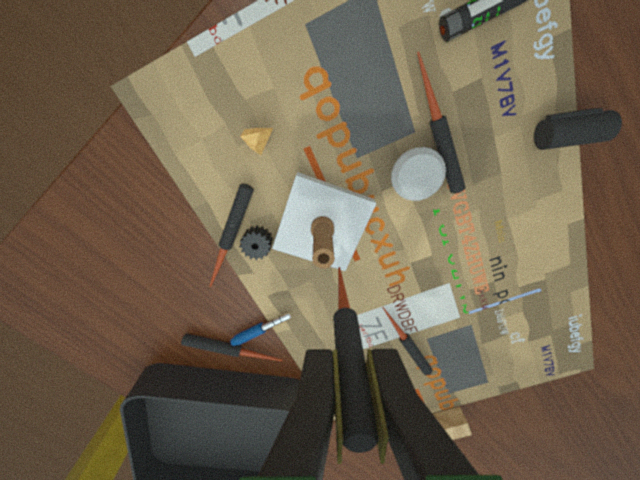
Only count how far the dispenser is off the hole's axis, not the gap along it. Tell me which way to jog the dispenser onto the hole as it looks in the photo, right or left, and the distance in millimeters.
Left, 8.9 millimeters
